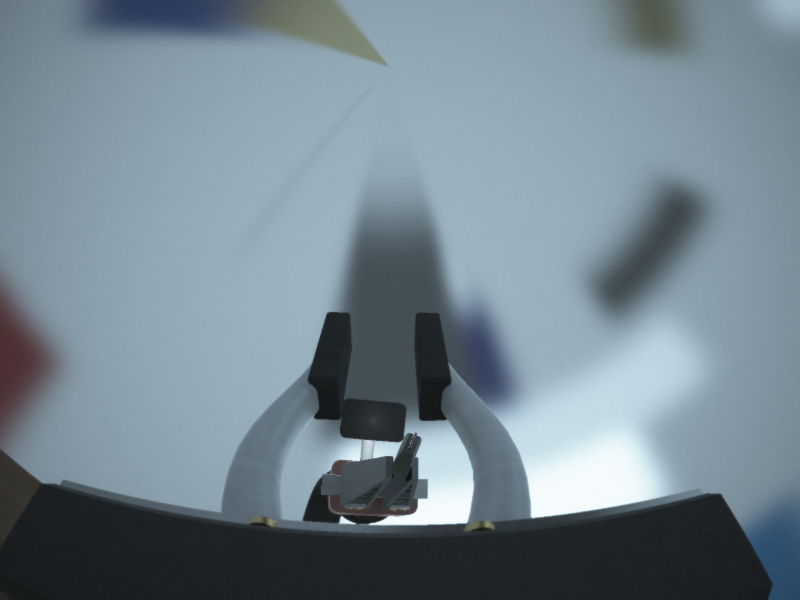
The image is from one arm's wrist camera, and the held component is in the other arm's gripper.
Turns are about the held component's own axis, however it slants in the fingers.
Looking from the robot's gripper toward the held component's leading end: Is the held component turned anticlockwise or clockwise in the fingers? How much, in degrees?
Anticlockwise, 21 degrees

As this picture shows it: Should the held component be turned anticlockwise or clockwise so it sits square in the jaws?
Anticlockwise

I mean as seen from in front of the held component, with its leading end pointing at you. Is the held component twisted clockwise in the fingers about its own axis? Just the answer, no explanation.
Yes

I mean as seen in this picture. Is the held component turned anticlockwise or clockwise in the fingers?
Clockwise
